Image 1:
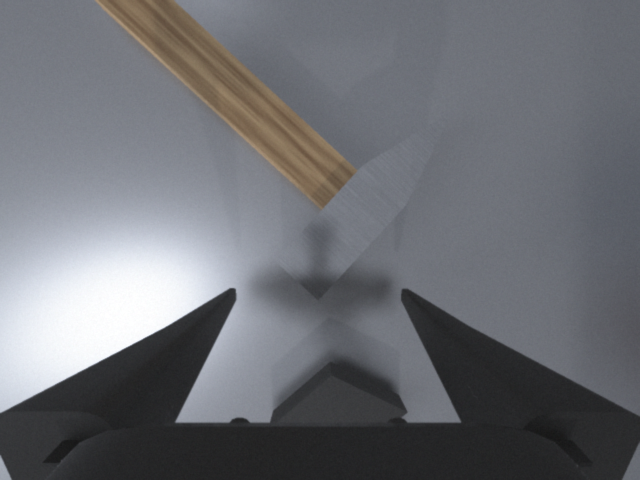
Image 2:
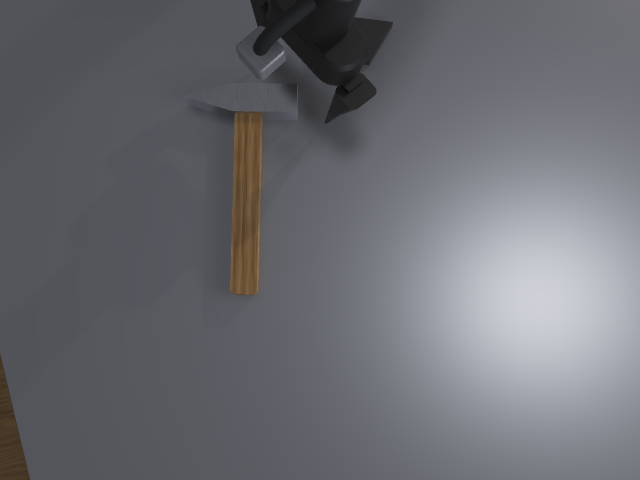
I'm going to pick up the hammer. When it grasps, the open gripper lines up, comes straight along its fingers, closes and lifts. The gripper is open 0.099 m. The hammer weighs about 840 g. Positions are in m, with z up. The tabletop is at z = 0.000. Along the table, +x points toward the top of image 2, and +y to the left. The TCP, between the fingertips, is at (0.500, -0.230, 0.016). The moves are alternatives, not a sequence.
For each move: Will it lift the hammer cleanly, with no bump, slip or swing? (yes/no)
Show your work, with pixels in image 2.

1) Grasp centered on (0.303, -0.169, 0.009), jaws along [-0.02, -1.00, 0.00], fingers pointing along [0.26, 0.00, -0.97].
Open fingertips: (195, 264) and (286, 266)
Their height above the table: 0.009 m
Way in: clear.
The fingers overlap it by 0.017 m from their tips.
Width at the pads: 0.028 m
Once gripped, the pads press on it head-on.
Weight: about 840 g
Center of mass: (252, 111)
That's more twist than the pads can resist.
Answer: no

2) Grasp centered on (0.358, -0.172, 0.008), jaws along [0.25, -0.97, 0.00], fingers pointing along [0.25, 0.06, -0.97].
Open fingertips: (200, 227) and (287, 205)
Their height above the table: 0.008 m
Way in: clear.
The fingers overlap it by 0.018 m from their tips.
Width at the pads: 0.033 m
Once gripped, the pads press on it about 15° from head-on.
Weight: about 840 g
Center of mass: (252, 111)
That's more twist than the pads can resist.
Answer: no
